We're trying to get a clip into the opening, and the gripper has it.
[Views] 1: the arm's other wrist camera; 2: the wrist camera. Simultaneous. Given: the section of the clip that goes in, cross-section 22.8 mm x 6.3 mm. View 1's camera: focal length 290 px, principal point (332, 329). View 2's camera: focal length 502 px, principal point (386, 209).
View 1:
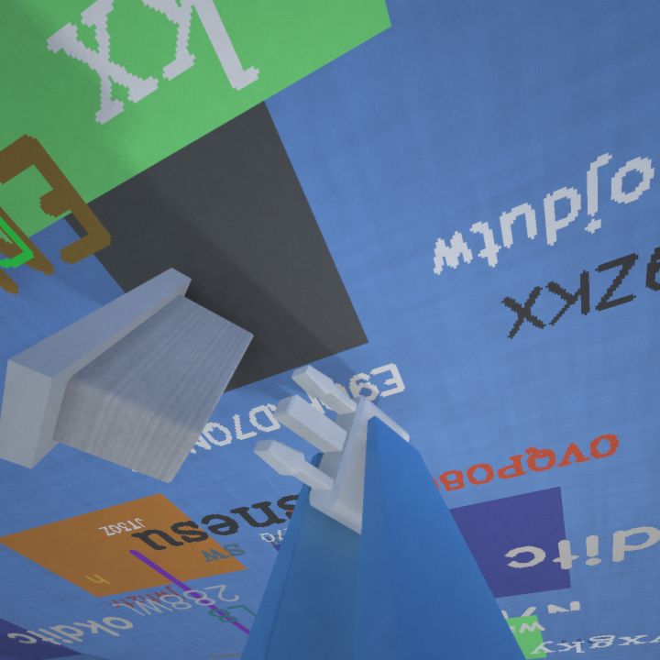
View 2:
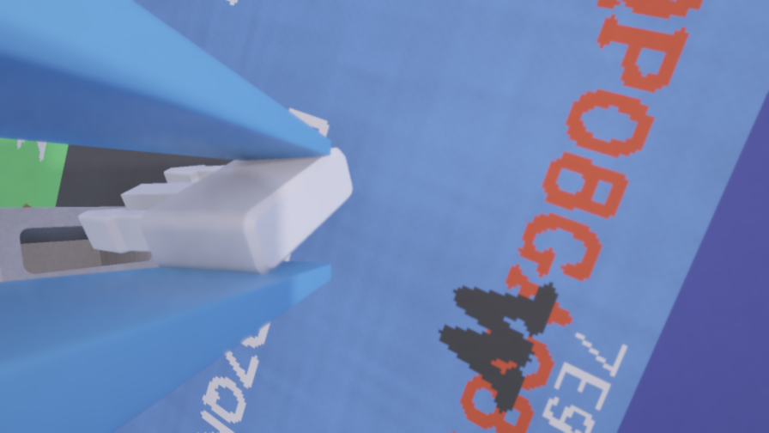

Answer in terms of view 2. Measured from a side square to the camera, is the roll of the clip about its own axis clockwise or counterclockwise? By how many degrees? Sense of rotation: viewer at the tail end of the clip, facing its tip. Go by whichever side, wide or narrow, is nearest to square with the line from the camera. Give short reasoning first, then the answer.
Across its tip, its midline runs from (129, 189) to (142, 221)
Square to the camera, that would run from (136, 187) to (136, 223)
So it's rolled about 25° counterclockwise
So: Counterclockwise, 25 degrees

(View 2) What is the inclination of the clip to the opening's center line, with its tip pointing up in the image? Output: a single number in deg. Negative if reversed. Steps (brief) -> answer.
Tip at (136, 205)
30 mm back along its center line: (273, 204)
If it were straight, that would be at (266, 160)
The difference has a component of 44.0 px down in the image
At about 6.66 px/mm, that's 44.0 / 6.66 = 6.6 mm
Its tail end leans asin(6.6 / 30) = 13° that way, so its tip points up in the image
So: 13

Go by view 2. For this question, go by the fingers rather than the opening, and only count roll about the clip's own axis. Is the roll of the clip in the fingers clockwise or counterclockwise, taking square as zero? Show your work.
Across its tip, its midline runs from (129, 189) to (142, 221)
Square in the fingers, that would run from (136, 187) to (136, 223)
So it's rolled about 26° counterclockwise
So: Counterclockwise

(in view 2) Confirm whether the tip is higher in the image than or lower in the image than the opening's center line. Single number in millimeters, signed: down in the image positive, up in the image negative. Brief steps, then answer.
Tip at (136, 205), opening at (93, 246)
Gap along the axis ≈ 12.4 mm
Pushed straight in, it lands at (93, 220)
Its miss has a component of 24.7 px up in the image
Scale that way ≈ 5.42 px/mm
Offset = 24.7 / 5.42 = 4.6 mm
So: -4.6

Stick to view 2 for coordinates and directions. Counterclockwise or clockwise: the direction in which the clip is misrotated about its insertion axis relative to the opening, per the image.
counterclockwise

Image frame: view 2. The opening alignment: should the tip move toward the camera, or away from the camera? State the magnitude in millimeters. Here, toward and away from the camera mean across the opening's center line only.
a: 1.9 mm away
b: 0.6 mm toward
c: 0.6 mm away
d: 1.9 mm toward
d

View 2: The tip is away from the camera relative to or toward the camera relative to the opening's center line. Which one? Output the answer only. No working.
Away

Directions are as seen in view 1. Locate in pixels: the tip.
(283, 404)

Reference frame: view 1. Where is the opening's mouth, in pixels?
(219, 396)

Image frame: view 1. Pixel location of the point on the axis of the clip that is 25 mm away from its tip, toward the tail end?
(359, 460)

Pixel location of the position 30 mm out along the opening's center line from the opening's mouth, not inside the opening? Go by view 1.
(338, 452)

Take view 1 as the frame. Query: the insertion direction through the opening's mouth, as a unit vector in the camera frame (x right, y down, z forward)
[-0.84, -0.49, -0.24]

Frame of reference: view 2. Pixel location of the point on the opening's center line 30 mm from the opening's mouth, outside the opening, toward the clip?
(209, 210)

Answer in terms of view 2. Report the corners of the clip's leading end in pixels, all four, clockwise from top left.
(77, 215), (172, 167), (183, 197), (94, 250)

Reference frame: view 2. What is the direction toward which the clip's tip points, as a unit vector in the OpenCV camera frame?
[-0.90, 0.00, 0.43]

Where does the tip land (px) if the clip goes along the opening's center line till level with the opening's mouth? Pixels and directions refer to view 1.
(230, 378)
